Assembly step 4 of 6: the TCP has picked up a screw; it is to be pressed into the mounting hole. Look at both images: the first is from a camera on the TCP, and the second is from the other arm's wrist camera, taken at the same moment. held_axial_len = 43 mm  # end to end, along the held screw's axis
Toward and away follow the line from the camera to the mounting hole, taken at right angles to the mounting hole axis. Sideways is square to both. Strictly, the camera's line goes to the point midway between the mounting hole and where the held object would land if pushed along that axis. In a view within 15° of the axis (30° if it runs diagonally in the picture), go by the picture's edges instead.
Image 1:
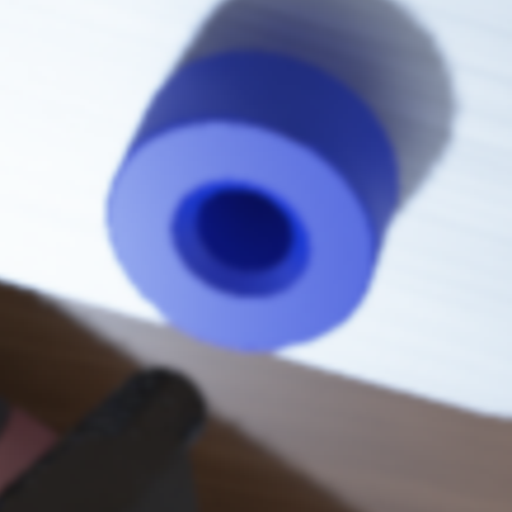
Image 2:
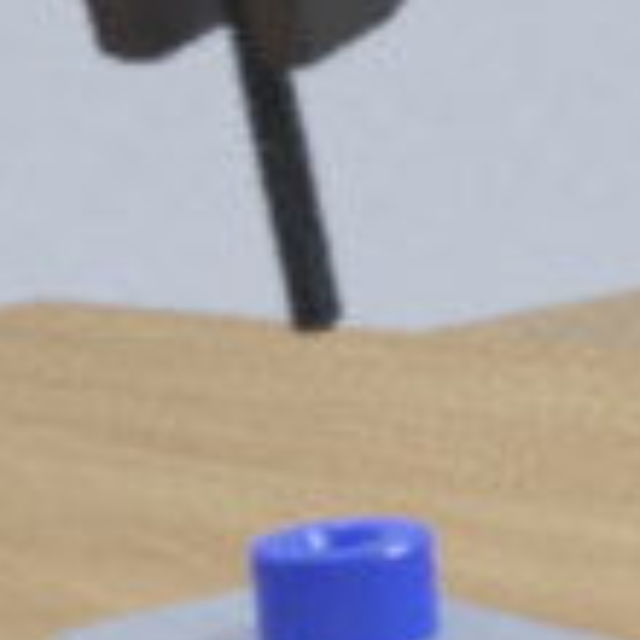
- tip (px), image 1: (166, 405)
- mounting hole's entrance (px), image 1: (240, 240)
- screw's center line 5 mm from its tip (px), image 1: (139, 430)
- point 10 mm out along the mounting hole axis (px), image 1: (212, 313)
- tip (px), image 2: (318, 324)
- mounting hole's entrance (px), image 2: (340, 538)
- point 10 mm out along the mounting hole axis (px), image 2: (331, 443)
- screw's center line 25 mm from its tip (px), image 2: (267, 87)
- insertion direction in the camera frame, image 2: [0.09, 0.96, 0.26]
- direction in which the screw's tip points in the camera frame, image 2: [0.18, 0.85, 0.49]
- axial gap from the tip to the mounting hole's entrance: 22 mm
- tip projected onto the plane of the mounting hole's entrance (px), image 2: (339, 539)
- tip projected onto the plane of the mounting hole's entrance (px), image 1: (234, 233)
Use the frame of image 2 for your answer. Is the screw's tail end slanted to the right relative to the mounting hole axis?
no
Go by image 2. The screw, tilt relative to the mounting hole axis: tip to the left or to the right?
right
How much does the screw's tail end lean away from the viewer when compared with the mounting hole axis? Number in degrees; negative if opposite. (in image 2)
-14
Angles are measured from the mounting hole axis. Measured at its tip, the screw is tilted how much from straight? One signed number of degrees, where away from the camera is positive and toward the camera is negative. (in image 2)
+14°
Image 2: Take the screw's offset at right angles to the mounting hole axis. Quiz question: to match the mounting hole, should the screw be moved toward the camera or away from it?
Away from it
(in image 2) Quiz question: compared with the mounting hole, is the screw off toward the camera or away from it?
Toward it
